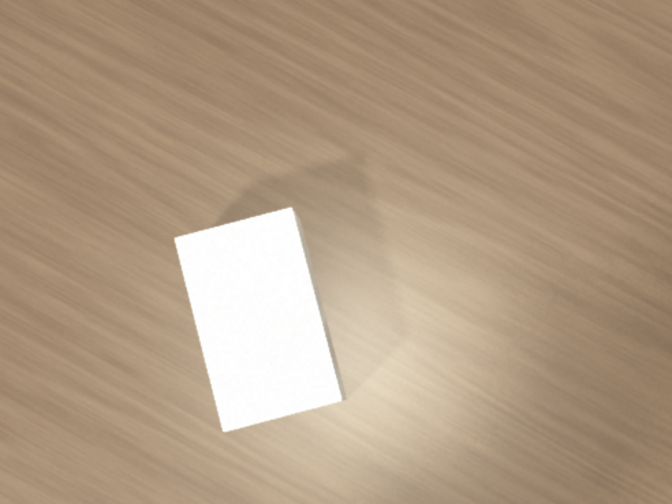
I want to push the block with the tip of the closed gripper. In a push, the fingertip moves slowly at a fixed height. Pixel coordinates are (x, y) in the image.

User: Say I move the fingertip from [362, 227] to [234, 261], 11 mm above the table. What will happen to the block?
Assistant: It slides, and turns counterclockwise by about 40° (seen from above).
